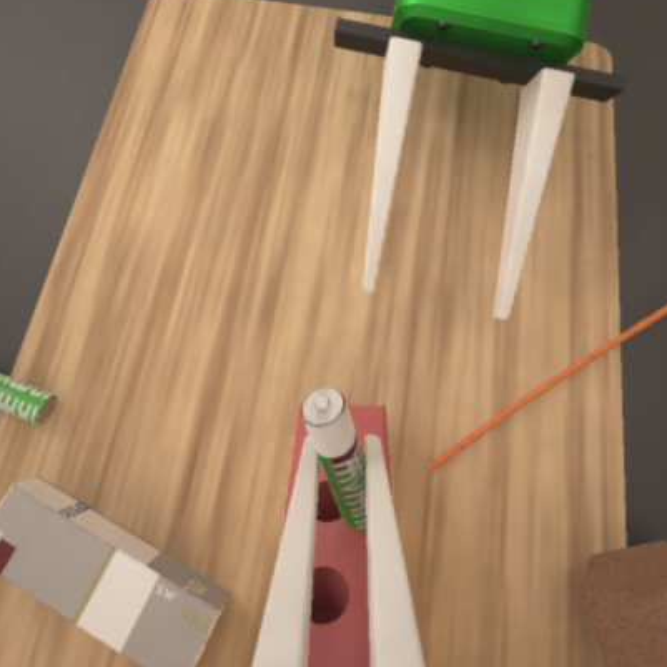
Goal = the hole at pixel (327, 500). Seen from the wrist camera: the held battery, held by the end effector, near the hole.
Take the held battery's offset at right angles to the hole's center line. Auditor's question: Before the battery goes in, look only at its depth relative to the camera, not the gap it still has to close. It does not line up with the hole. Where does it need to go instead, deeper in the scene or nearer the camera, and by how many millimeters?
Deeper in the scene, 6.0 mm
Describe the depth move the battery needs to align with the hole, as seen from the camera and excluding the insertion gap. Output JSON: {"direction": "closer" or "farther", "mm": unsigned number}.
{"direction": "farther", "mm": 6.0}
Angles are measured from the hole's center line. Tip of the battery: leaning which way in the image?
Right
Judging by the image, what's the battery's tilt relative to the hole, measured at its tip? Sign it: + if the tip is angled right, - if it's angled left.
13°
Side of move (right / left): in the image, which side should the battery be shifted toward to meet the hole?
Left
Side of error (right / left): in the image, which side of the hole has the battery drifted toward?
Right
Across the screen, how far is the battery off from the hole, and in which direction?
9.4 mm to the right
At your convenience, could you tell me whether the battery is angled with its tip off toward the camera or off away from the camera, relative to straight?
Away
